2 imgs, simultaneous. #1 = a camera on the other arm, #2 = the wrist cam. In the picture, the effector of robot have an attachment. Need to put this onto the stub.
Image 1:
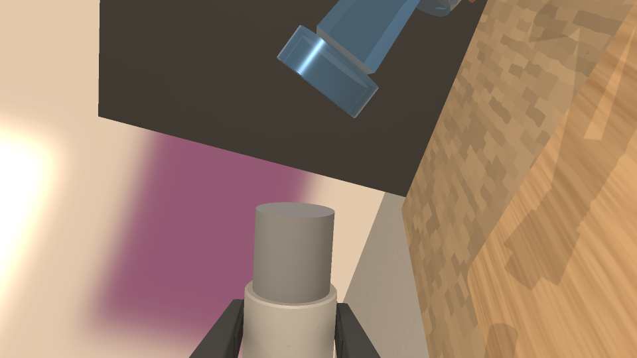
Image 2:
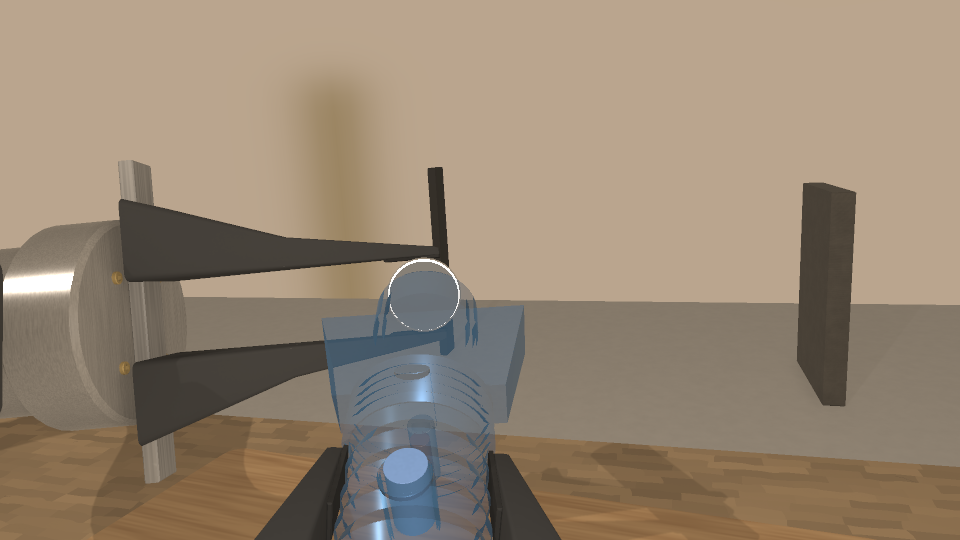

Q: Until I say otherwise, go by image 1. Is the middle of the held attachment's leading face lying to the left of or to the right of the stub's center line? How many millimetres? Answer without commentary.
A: Right, 4 mm

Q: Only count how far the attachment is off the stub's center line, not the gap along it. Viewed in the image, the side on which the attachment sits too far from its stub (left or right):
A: Right

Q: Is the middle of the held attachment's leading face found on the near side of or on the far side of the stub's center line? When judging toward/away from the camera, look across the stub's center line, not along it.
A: Far side

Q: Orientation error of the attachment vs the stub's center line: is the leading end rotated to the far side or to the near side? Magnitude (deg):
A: Far side, 5.7°

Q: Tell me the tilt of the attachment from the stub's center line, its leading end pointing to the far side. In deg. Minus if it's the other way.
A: 5.7
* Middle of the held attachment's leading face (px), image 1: (316, 88)
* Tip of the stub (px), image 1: (295, 209)
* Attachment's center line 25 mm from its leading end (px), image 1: (370, 16)
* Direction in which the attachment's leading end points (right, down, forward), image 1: [-0.61, 0.78, 0.16]
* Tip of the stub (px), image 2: (424, 295)
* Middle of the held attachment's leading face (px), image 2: (427, 312)
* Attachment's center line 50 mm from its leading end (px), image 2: (419, 447)
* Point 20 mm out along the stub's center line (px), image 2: (424, 296)
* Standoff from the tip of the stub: 36 mm
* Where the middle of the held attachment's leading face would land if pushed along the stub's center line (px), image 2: (426, 307)
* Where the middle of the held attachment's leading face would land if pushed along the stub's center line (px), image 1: (309, 209)
